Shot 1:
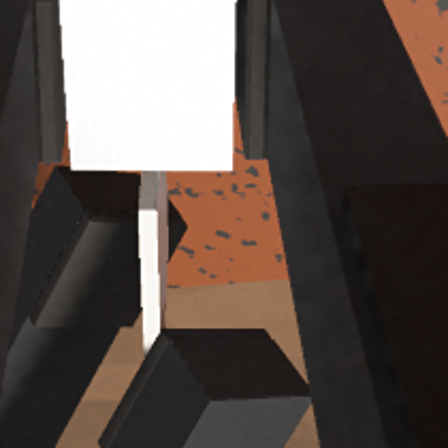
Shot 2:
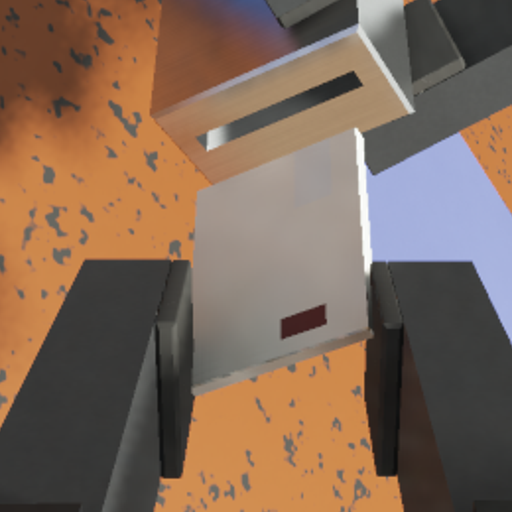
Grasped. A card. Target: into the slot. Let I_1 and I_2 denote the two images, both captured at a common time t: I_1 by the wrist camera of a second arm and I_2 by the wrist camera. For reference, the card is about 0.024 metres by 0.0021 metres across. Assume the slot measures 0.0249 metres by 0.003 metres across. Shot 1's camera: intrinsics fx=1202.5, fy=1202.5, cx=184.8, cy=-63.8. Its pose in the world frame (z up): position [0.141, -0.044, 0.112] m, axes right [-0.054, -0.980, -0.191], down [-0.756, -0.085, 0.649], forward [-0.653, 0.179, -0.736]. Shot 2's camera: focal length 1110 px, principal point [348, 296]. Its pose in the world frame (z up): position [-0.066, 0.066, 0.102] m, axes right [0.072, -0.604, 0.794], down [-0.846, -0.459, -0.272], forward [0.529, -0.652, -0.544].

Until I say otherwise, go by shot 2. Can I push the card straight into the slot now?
Yes. It's lined up and straight, so push it straight in.
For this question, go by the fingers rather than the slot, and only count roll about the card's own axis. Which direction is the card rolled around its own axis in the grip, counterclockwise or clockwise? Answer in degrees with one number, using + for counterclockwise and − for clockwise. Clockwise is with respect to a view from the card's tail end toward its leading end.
30
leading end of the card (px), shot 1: [152, 139]
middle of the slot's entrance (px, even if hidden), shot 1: [149, 77]
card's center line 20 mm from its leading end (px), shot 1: [155, 253]
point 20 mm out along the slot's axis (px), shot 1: [152, 198]
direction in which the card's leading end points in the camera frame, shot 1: [-0.01, -0.84, -0.54]
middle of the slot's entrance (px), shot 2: [277, 112]
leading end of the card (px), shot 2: [277, 164]
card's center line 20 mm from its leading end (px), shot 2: [278, 282]
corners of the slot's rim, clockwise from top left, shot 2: [195, 137], [353, 70], [363, 85], [206, 151]
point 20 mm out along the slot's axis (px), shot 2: [276, 220]
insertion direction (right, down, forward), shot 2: [-0.04, -0.79, 0.62]
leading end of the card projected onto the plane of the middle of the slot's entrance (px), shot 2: [278, 112]
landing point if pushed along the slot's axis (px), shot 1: [150, 77]
